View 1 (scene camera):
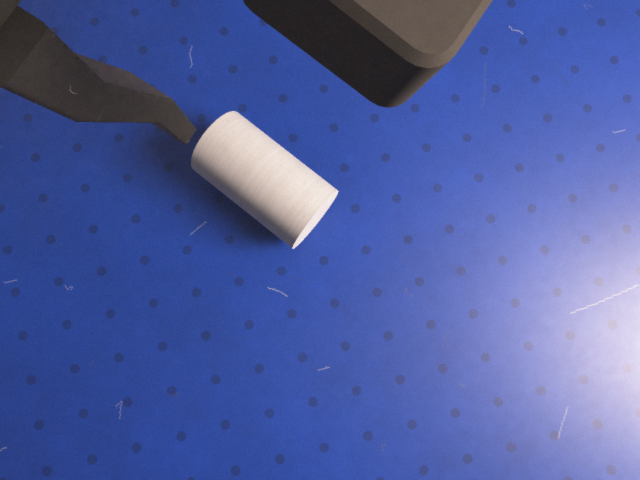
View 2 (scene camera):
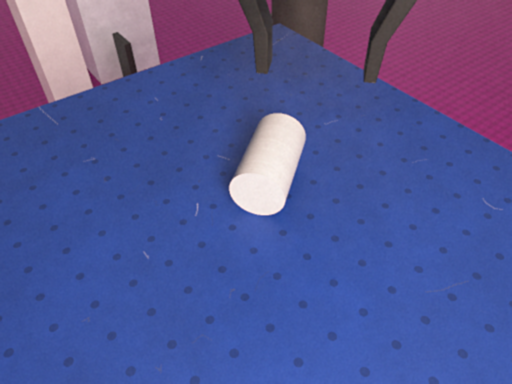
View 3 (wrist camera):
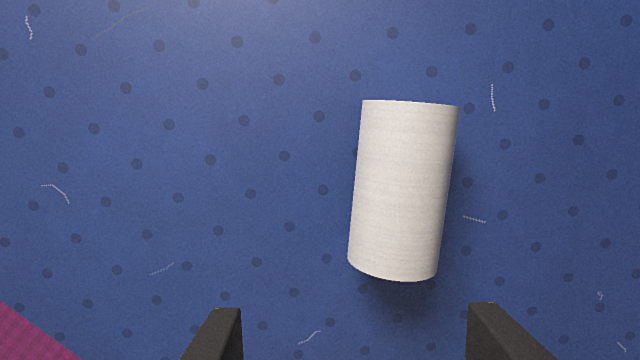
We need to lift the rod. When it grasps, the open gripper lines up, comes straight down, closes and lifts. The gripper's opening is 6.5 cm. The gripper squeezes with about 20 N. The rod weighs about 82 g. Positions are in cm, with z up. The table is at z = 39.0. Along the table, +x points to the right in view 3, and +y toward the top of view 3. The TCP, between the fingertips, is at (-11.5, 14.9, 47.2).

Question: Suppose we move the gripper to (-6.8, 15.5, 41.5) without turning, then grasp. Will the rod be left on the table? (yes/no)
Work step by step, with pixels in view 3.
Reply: Open fingertips: (372, 249) and (518, 246)
Their height above the table: 2.5 cm
Way in: a finger hits the rod at (376, 276).
Answer: yes

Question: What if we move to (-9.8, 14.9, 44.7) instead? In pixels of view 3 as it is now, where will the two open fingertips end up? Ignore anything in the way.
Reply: (301, 297) and (482, 293)

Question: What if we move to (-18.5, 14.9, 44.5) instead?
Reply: (61, 296) and (242, 292)
